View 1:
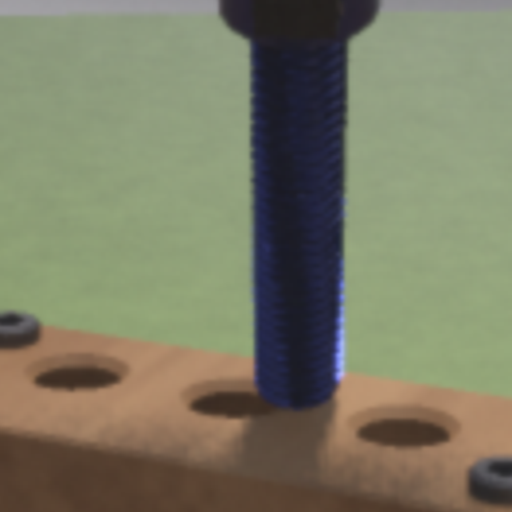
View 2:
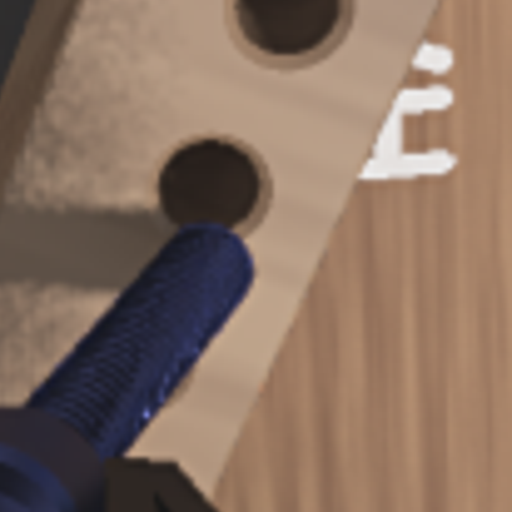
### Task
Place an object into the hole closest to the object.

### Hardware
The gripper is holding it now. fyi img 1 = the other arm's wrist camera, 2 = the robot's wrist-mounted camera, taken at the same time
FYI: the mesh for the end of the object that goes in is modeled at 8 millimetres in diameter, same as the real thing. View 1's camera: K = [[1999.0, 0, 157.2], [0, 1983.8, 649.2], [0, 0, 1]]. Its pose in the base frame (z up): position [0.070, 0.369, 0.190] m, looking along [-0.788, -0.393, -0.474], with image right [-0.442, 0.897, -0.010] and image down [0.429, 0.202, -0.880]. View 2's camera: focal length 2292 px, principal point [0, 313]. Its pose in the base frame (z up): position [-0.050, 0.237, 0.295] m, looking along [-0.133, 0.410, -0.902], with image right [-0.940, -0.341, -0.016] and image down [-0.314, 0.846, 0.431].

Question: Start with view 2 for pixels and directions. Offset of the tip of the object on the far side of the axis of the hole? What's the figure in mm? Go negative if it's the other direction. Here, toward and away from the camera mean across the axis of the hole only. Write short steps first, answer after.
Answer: View 2: leading end at [210, 264], hole at [209, 192]
View 1: leading end at [297, 383], hole at [234, 397]
Let g be the gap along the axis, d the offset away from view 2's camera, and s the offset to the right in view 2
s ≈ -0.9 mm
In view 2 it looks 5.8 mm out along the axis: 0.39 g + 0.92 d + 0.01 s = 5.8
In view 1 it looks 1.3 mm out along the axis: 0.93 g + 0.04 d + 0.36 s = 1.3
Solving: g = 1.5 mm, d = 5.7 mm
Answer: 5.7
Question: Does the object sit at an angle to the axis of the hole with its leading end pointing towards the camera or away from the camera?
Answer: away
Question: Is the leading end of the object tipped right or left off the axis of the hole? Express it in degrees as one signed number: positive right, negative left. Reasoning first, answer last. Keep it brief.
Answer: Leading end at [210, 264]
30 mm back along its center line: [77, 426]
If it were straight, that would be at [239, 443]
The difference has a component of 157.9 px left
At about 14.35 px/mm, that's 157.9 / 14.35 = 11.0 mm
Its rear end leans asin(11.0 / 30) = 22° that way, so its leading end points right
Answer: 22
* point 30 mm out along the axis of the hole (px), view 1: [237, 67]
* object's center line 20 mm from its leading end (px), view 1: [298, 207]
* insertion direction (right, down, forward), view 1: [0.01, 0.88, 0.47]
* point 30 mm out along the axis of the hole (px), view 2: [238, 359]
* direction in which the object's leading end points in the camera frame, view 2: [0.39, -0.40, 0.83]
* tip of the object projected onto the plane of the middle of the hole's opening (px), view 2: [209, 257]
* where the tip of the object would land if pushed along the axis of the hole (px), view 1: [297, 398]
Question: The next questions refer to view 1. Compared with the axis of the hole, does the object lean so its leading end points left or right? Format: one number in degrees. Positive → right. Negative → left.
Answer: 1
